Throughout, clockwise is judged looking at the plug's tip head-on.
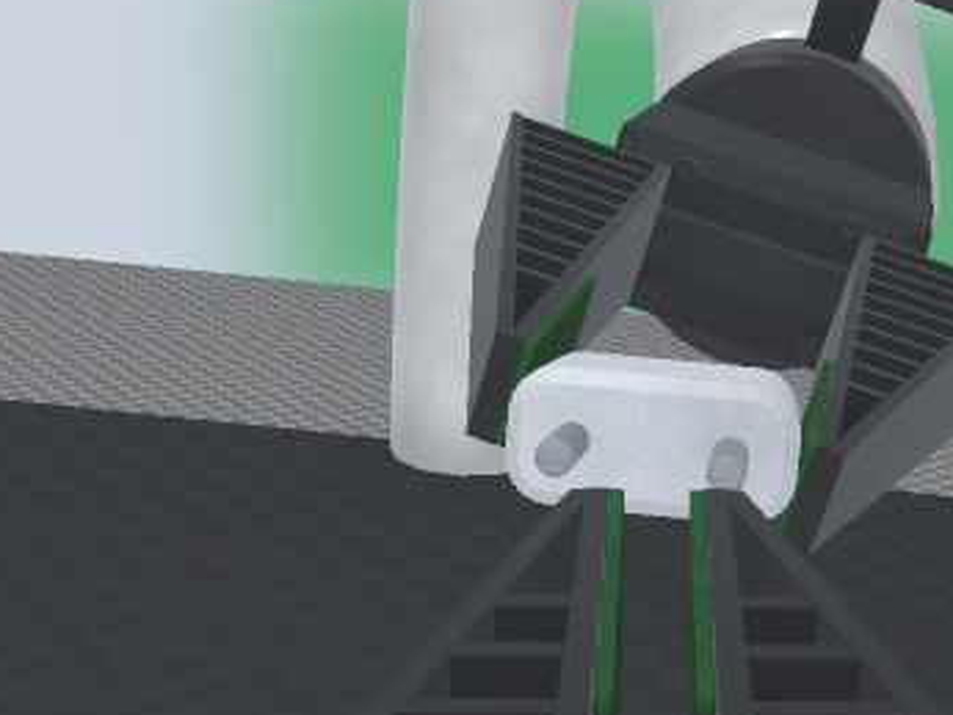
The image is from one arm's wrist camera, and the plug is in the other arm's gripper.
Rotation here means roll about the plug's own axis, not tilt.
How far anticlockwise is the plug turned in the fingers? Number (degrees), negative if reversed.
14
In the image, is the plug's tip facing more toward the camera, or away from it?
Toward
